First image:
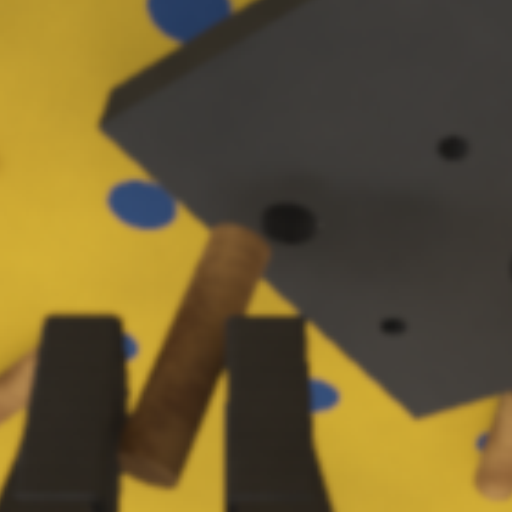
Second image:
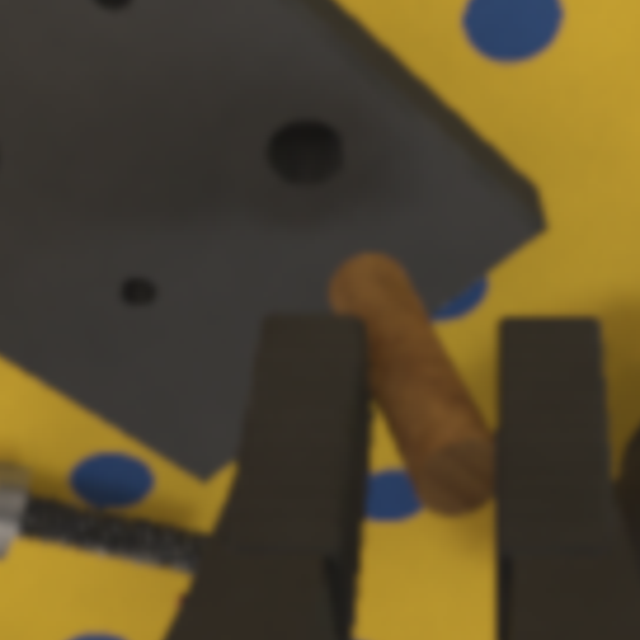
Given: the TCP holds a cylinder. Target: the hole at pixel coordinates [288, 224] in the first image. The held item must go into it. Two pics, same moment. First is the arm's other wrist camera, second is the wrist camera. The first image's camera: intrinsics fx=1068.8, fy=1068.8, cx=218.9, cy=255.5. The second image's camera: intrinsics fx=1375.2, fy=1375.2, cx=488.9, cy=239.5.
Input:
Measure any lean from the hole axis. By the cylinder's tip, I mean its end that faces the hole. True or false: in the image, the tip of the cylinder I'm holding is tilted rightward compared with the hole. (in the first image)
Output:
True
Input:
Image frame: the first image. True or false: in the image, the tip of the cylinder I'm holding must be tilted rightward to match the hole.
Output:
False
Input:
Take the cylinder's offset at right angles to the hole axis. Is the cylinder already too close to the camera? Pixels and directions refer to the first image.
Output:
Yes
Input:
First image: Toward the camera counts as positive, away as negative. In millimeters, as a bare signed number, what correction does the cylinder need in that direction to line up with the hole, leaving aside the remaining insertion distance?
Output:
-8
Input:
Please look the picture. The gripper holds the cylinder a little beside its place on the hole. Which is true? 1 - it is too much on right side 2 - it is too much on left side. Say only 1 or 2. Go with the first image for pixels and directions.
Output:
2
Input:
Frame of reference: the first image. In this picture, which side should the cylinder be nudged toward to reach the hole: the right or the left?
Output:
It should be nudged toward the right.
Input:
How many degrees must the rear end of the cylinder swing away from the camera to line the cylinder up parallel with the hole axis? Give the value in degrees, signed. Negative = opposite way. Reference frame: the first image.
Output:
-8.9
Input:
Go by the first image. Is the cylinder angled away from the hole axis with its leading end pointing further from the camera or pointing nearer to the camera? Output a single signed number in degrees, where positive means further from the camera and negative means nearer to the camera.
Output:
-8.9
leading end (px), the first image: [239, 245]
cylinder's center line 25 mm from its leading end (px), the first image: [161, 431]
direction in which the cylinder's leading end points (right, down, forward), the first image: [0.34, -0.79, 0.52]
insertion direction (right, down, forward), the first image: [0.15, -0.74, 0.66]
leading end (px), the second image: [367, 288]
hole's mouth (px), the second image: [306, 153]
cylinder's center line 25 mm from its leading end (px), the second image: [444, 442]
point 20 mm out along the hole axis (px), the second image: [311, 281]
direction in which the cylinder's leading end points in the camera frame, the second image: [-0.32, -0.46, 0.83]
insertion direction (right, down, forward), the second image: [-0.13, -0.60, 0.79]
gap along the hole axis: 12 mm
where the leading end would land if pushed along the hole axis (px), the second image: [361, 215]
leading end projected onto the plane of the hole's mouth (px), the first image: [252, 175]
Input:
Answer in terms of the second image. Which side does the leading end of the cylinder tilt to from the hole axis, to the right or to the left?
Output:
left
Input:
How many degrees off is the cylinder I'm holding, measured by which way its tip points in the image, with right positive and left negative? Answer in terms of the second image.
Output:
-11.3°
